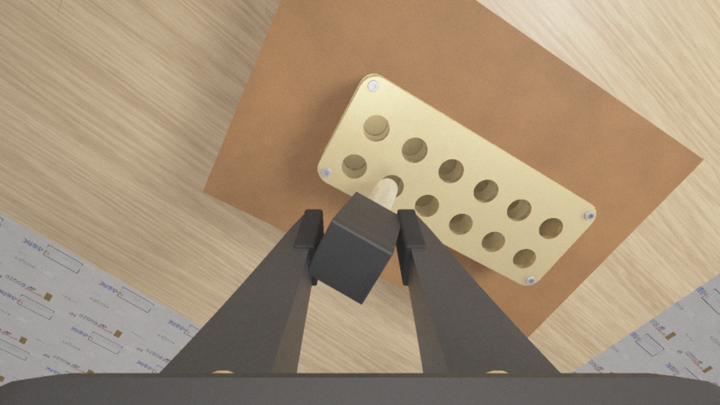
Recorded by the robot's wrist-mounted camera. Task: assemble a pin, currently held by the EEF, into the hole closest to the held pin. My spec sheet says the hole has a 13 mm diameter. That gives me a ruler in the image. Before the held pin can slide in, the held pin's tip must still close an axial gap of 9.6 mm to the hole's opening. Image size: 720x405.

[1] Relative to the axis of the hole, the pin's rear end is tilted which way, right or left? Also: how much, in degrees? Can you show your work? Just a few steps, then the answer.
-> Tip at (387, 188)
50 mm back along its center line: (369, 222)
If it were straight, that would be at (396, 237)
The difference has a component of 23.2 px left
At about 2.82 px/mm, that's 23.2 / 2.82 = 8.2 mm
Its rear end leans asin(8.2 / 50) = 9° that way, so its tip points right
Final answer: 9 degrees left

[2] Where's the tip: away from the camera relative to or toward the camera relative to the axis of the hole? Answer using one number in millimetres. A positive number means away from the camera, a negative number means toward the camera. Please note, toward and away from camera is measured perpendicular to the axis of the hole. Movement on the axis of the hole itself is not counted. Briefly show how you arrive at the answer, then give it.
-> Tip at (387, 188), hole at (391, 186)
Gap along the axis ≈ 9.6 mm
Pushed straight in, it lands at (385, 182)
Its miss has a component of 5.4 px toward the camera
Scale that way ≈ 1.8 px/mm
Offset = 5.4 / 1.8 = 3.0 mm
Final answer: -3.0

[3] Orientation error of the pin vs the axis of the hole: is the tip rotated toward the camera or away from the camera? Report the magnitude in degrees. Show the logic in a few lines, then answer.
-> Tip at (387, 188)
50 mm back along its center line: (369, 222)
If it were straight, that would be at (396, 237)
The difference has a component of 19.0 px toward the camera
At about 2.51 px/mm, that's 19.0 / 2.51 = 7.6 mm
Its rear end leans asin(7.6 / 50) = 9° that way, so its tip points away from the camera
Final answer: 9 degrees away

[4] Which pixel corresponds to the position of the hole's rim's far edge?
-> (393, 198)

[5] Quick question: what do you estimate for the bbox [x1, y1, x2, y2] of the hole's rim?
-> [379, 175, 403, 198]

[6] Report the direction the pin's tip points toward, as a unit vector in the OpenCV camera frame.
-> [0.20, -0.27, 0.94]

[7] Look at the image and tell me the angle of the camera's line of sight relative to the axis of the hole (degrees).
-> 21

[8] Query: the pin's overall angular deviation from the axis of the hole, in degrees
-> 13
